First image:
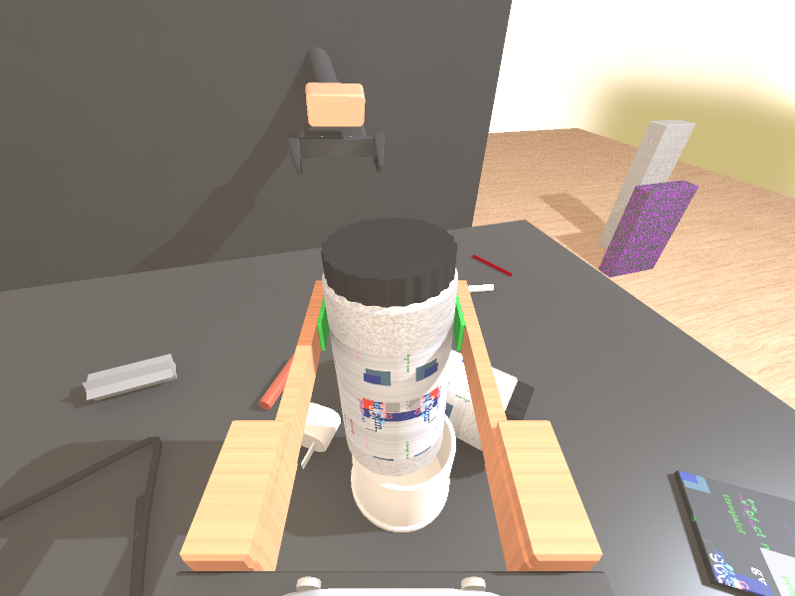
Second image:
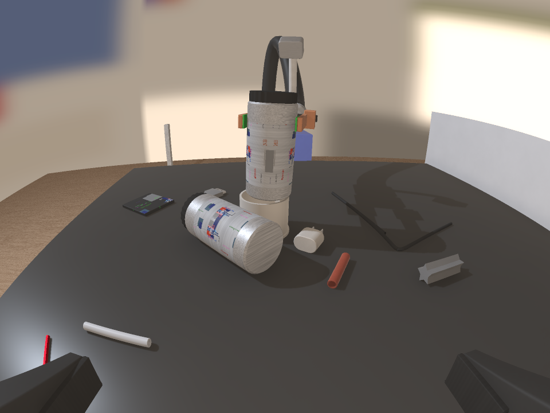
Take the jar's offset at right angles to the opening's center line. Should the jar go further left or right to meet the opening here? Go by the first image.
right
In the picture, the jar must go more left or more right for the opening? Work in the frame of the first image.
More right
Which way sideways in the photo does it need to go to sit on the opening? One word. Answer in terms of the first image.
right
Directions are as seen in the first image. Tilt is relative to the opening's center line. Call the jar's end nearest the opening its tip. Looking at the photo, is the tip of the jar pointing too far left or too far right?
It's pointing too far right.
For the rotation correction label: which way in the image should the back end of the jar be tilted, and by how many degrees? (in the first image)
Right, 3°
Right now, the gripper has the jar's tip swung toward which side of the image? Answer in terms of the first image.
Right
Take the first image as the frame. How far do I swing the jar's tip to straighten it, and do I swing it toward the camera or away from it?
2°, away from the camera
